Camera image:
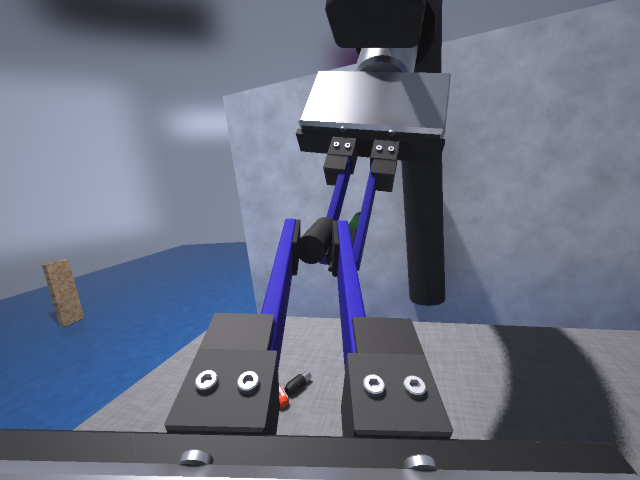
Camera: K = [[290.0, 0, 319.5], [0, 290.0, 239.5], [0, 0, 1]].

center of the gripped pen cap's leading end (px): [325, 228]
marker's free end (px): [330, 269]
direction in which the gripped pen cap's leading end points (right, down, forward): [0.22, -0.31, 0.93]
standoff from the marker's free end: 0.4 mm
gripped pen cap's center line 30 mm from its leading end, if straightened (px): [307, 248]
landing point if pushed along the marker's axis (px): [325, 228]
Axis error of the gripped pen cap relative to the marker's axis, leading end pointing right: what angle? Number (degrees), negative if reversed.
-2.8
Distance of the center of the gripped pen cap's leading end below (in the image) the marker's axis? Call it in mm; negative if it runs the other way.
-22.4
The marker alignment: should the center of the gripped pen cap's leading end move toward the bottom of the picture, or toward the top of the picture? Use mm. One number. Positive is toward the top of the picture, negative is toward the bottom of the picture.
-22.4
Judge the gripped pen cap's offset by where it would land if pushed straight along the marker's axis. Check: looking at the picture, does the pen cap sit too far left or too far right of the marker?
Too far left
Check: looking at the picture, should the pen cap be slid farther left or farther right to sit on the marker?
Farther right
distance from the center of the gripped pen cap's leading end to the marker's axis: 22.6 mm
